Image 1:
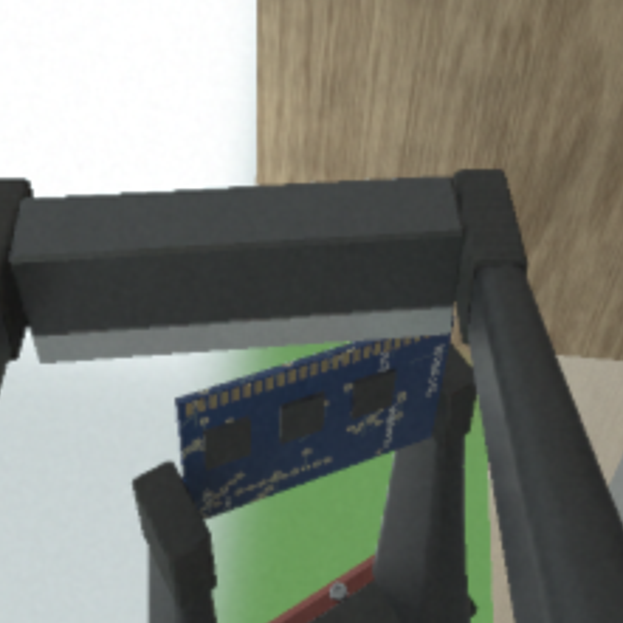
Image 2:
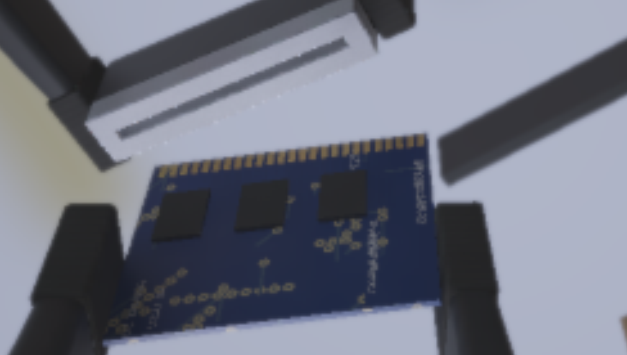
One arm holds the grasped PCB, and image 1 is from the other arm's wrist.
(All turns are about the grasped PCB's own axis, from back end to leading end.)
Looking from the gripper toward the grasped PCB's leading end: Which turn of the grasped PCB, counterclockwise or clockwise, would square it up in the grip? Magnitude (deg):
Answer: 10 degrees clockwise
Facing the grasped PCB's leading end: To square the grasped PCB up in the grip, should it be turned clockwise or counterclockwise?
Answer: counterclockwise
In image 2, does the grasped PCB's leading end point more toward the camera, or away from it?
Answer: away
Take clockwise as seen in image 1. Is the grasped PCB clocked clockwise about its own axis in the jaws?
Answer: yes
